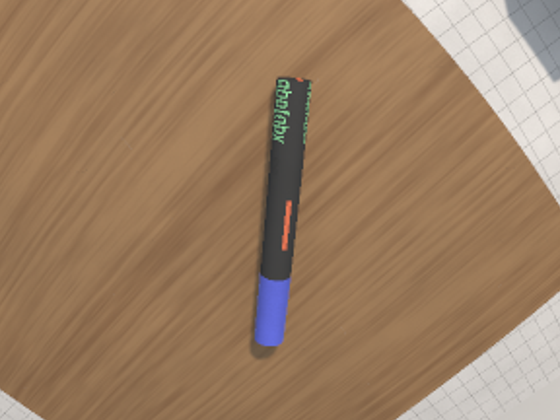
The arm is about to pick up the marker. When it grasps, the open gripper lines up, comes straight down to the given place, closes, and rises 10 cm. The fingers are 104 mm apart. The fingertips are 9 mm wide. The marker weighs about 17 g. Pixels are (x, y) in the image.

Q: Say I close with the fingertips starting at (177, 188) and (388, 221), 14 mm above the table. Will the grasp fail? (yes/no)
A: yes
